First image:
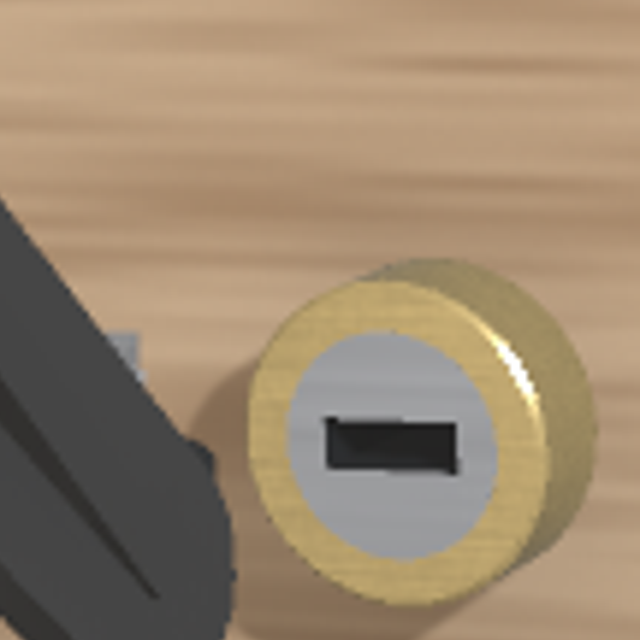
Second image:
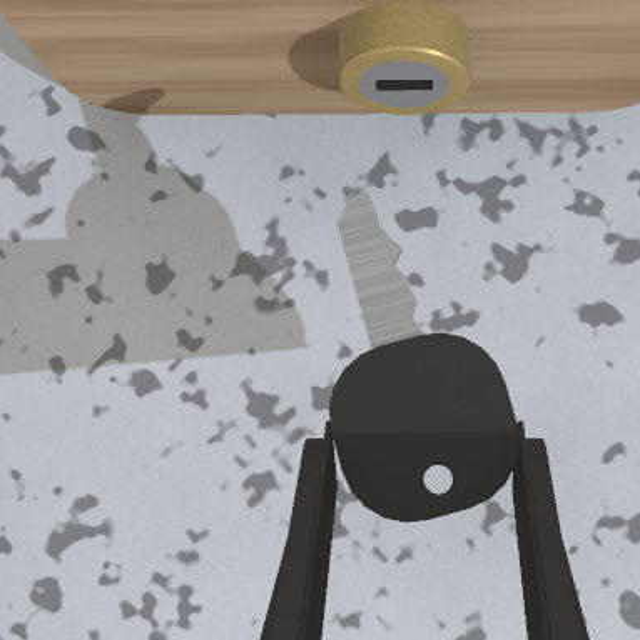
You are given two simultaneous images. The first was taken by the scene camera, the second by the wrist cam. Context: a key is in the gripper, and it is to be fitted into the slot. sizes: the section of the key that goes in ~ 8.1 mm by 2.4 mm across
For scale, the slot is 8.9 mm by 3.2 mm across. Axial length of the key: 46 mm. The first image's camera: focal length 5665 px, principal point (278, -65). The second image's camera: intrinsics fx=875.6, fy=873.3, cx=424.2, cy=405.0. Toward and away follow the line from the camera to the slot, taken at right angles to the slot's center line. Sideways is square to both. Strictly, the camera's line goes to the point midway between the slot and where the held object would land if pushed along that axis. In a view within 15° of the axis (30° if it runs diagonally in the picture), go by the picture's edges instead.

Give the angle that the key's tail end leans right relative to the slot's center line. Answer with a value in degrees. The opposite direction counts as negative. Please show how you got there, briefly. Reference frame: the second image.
Leading end at (360, 197)
30 mm back along its center line: (417, 402)
If it were straight, that would be at (357, 409)
The difference has a component of 59.8 px right
At about 7.39 px/mm, that's 59.8 / 7.39 = 8.1 mm
Its tail end leans asin(8.1 / 30) = 16° that way, so its leading end points left
=> 16

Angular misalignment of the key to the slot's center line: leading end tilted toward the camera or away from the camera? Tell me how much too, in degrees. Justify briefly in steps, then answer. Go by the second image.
If it were straight, the key would be seen about 68° from end-on
It's seen about 70° from end-on
Its tail end leans 70 - 68 = 2° away from the camera, so its leading end points toward the camera
=> toward, 2 degrees

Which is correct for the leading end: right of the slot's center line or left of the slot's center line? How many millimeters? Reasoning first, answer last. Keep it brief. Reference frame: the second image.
Leading end at (360, 197), slot at (404, 85)
Gap along the axis ≈ 22.5 mm
Pushed straight in, it lands at (362, 49)
Its miss has a component of 42.7 px left
Scale that way ≈ 6.7 px/mm
Offset = 42.7 / 6.7 = 6.4 mm
=> left, 6.4 mm

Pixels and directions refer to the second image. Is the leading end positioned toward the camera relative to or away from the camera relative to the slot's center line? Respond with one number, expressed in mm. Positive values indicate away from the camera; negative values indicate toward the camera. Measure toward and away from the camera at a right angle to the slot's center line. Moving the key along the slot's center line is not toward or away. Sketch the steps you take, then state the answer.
The second image: leading end at (360, 197), slot at (404, 85)
The first image: leading end at (118, 352), slot at (391, 445)
Let g be the gap along the axis, d the offset away from the second image's camera, and s the offset to the right in the second image
s ≈ -6.4 mm
In the second image it looks 14.9 mm out along the axis: 0.88 g + 0.48 d + 0.01 s = 14.9
In the first image it looks -11.7 mm across the axis (down is positive): 0.87 d + 0.49 s = -11.7
Solving: g = 22.4 mm, d = -9.8 mm
=> -9.8

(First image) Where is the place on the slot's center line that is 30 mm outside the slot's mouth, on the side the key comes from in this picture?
(154, 560)

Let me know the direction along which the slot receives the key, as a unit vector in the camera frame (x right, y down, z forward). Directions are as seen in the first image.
[0.46, -0.13, 0.88]

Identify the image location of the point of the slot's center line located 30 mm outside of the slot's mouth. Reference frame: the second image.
(403, 271)

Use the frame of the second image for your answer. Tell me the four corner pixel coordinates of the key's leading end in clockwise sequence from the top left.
(351, 196), (368, 192), (369, 198), (352, 202)

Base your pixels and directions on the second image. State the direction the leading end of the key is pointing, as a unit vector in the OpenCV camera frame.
[-0.27, -0.96, 0.10]

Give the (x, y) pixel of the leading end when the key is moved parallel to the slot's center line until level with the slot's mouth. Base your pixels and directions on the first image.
(296, 278)

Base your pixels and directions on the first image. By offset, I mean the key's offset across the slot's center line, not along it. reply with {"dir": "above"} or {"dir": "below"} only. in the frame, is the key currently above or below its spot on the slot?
{"dir": "above"}

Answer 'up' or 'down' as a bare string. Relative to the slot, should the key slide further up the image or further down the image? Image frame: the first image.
down
